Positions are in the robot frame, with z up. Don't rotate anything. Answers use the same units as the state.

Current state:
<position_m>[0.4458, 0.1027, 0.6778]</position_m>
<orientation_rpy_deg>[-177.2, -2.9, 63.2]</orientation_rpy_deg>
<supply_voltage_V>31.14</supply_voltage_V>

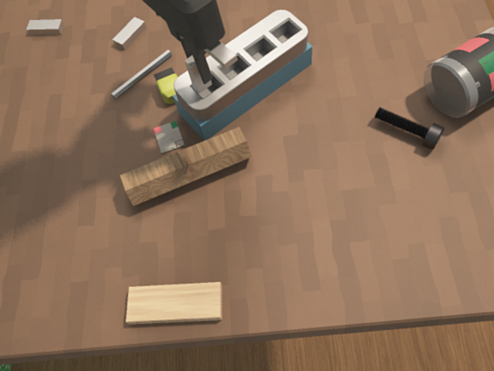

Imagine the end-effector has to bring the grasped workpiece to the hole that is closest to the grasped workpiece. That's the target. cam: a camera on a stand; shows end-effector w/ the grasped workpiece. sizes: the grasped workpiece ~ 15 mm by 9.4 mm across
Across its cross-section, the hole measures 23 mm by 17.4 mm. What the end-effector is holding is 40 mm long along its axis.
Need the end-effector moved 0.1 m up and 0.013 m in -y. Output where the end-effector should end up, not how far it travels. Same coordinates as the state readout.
[0.4458, 0.0897, 0.7778]
